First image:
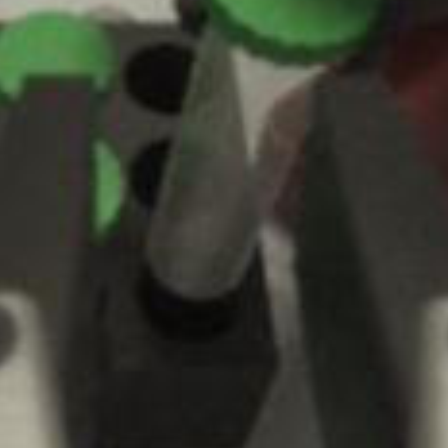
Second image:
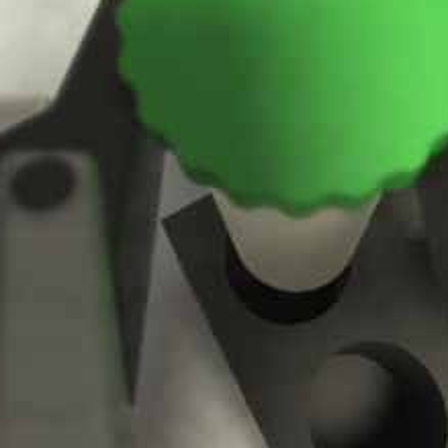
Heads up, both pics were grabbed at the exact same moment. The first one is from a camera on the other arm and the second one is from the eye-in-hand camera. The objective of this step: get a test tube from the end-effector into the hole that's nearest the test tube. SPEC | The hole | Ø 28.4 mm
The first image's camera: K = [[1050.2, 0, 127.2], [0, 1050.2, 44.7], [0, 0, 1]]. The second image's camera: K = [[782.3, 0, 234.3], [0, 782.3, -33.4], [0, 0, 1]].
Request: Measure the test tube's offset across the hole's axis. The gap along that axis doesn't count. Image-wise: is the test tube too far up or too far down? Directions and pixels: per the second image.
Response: Too far up

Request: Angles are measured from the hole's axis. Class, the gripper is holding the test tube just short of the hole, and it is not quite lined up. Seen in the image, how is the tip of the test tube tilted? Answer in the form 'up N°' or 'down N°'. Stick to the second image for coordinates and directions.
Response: up 2°

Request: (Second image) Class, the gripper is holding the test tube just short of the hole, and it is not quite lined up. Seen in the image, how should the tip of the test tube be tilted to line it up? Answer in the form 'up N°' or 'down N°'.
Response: down 2°

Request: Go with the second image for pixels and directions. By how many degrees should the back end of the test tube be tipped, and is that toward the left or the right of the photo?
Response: 3°, toward the right.

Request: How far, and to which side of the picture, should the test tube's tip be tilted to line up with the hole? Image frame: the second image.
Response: 3° to the left

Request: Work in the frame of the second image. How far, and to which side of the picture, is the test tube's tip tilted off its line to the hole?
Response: 3° to the right
